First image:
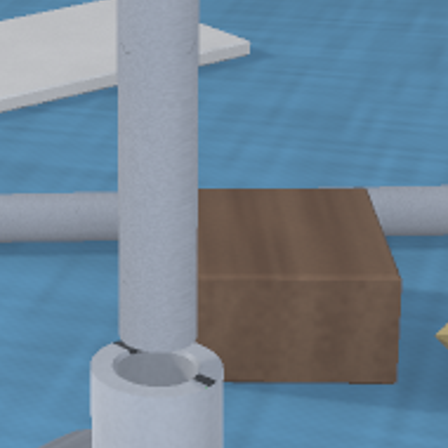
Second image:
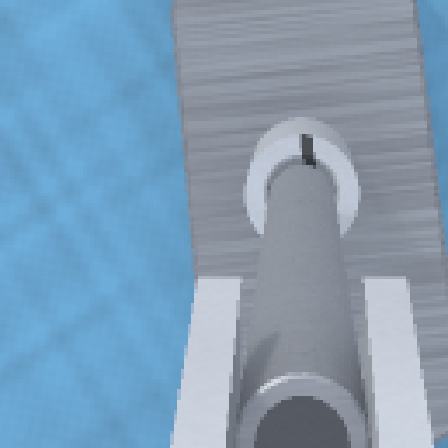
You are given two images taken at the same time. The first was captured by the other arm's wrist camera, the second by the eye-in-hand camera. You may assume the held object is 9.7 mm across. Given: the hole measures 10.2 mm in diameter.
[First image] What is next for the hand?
It's lined up and straight, so guide it straight in.
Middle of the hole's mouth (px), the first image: (156, 365)
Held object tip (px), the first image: (157, 335)
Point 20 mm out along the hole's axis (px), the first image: (156, 222)
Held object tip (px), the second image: (301, 199)
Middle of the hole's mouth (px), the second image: (301, 194)
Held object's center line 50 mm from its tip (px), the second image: (301, 256)
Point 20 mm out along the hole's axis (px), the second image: (301, 213)
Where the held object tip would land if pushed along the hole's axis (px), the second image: (301, 195)
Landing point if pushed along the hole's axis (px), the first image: (157, 366)
